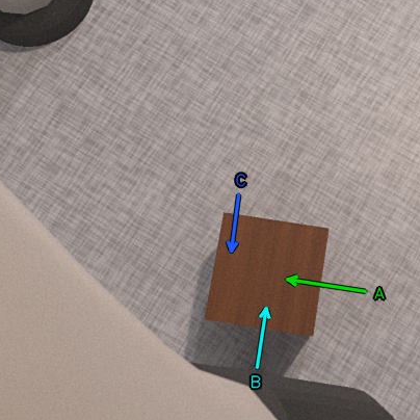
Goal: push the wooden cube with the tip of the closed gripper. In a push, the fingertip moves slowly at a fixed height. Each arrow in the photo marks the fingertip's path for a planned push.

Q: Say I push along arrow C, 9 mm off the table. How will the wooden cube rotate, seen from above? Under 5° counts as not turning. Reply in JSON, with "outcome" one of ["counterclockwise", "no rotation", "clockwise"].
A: {"outcome": "counterclockwise"}

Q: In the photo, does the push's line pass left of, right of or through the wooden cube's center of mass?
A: Left of it

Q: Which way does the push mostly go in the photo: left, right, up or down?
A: down

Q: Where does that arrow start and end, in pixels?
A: From [238, 195] to [231, 250]
